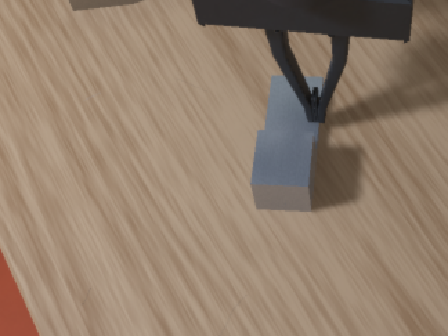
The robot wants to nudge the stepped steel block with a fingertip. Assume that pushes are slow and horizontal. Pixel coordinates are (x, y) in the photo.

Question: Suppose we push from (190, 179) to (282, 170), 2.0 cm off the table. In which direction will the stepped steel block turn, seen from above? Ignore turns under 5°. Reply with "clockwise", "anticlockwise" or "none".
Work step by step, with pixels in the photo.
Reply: In the photo, it goes mostly right.
The center of mass is at (287, 154). Projected to the push's height, it's at (286, 150).
The push's line passes below the center of mass.
Pushing right, below the center of mass, turns it counterclockwise.
Answer: anticlockwise
